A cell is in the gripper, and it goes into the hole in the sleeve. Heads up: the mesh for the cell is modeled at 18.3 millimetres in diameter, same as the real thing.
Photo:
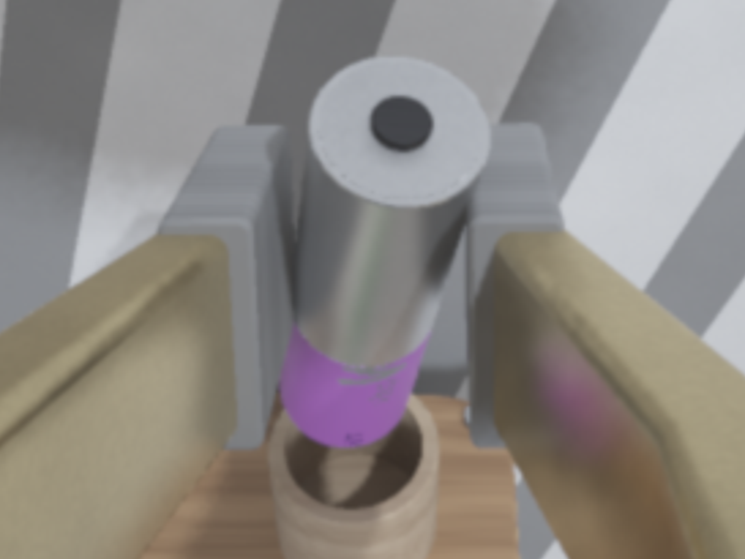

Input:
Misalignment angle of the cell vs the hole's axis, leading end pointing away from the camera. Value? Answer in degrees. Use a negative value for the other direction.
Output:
13
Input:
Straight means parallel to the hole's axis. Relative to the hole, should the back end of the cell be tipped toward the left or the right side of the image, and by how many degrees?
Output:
Toward the left side, 6 degrees
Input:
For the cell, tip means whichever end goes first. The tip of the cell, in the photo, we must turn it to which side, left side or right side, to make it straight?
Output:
right
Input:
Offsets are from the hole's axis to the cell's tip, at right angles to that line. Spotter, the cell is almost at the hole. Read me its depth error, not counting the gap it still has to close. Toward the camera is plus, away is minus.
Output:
-0.8 mm
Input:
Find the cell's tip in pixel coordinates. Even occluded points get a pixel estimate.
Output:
(345, 384)
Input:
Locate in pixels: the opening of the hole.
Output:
(354, 445)
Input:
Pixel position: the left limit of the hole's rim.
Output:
(284, 450)
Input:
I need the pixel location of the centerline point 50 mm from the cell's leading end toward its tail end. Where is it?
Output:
(384, 203)
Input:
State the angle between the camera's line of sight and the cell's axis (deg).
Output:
23°
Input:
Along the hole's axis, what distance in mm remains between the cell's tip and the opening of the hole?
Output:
14.2 mm
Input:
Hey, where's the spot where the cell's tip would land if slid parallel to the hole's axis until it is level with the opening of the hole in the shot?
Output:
(347, 440)
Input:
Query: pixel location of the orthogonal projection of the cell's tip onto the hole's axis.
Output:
(351, 388)
